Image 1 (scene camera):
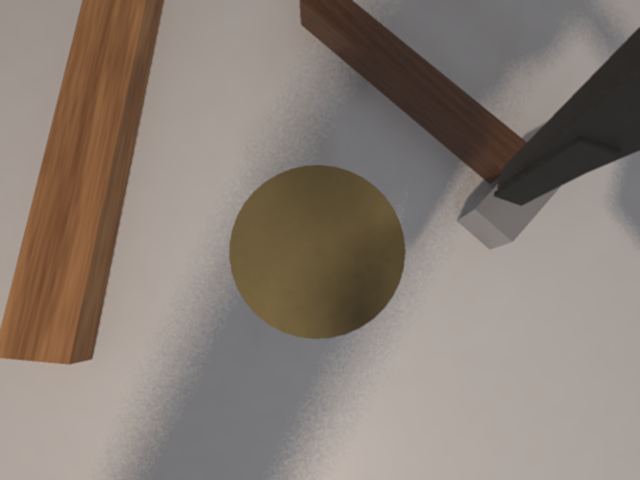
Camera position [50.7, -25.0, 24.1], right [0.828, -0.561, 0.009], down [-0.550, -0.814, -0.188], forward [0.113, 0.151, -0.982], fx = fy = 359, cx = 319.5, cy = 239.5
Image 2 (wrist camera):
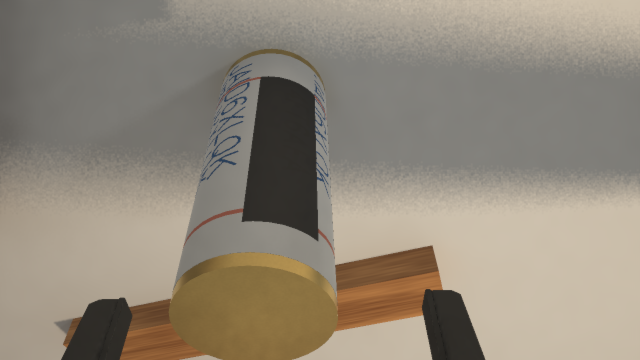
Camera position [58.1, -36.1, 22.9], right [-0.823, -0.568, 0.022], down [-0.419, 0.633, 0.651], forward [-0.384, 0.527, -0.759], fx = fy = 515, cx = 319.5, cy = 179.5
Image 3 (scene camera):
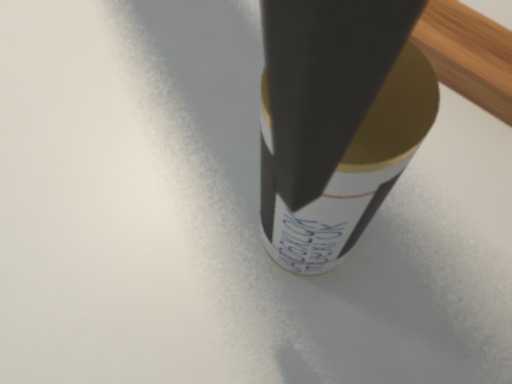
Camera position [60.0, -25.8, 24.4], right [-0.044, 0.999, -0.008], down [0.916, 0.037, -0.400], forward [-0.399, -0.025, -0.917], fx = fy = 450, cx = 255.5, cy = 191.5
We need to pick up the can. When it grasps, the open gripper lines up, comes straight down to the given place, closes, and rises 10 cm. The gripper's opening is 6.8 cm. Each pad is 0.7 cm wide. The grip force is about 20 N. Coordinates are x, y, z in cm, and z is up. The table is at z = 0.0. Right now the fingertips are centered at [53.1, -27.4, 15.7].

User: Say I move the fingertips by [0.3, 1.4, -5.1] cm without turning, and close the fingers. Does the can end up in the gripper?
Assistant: No

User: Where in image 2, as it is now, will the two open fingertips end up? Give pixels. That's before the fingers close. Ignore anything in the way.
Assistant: [146, 191] and [359, 185]
